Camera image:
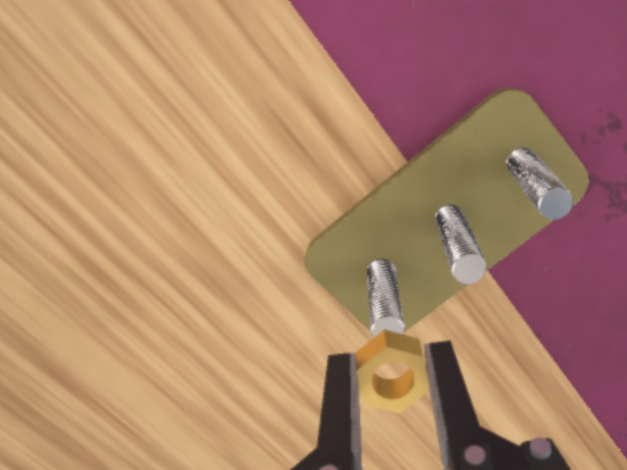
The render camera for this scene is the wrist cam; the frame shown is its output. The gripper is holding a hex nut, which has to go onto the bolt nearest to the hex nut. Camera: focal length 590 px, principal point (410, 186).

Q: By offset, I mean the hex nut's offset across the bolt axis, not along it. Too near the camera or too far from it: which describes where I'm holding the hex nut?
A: Too near the camera.

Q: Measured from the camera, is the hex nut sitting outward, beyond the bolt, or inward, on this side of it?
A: Inward

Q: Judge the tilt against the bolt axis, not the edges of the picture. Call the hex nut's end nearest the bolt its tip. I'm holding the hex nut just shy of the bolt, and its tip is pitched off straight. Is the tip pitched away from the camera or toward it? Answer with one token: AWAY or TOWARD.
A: AWAY

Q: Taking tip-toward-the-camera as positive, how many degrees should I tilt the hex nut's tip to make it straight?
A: 7 degrees

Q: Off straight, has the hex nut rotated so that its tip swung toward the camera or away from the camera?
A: Away from the camera
